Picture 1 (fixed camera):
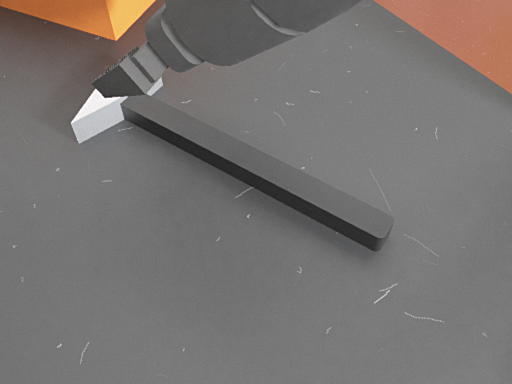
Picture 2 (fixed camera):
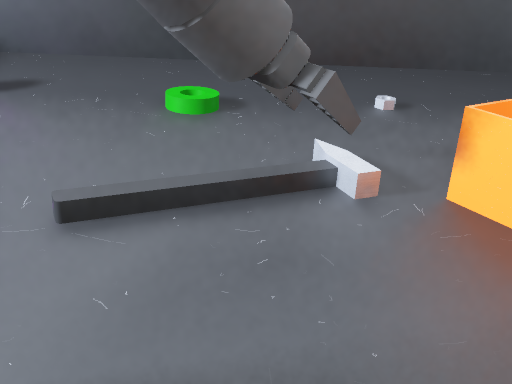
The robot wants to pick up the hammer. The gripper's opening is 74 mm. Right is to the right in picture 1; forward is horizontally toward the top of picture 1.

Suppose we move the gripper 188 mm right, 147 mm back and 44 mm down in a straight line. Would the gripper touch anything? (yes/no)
no
